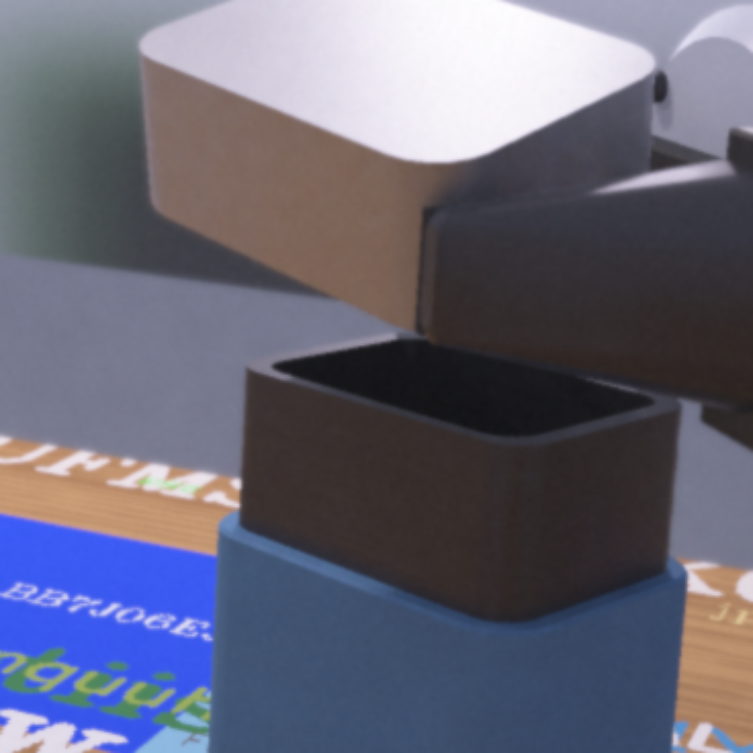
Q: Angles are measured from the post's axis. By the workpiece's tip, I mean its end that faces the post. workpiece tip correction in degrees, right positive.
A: -3
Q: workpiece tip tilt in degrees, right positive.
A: 3
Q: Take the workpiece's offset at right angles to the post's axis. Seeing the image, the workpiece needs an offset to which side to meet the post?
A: The right
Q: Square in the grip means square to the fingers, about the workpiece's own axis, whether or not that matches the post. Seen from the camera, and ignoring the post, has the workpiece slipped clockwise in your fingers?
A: No
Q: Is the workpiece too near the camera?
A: Yes
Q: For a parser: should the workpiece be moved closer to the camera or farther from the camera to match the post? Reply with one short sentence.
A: It should be moved farther from the camera.
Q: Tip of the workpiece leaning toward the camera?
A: No
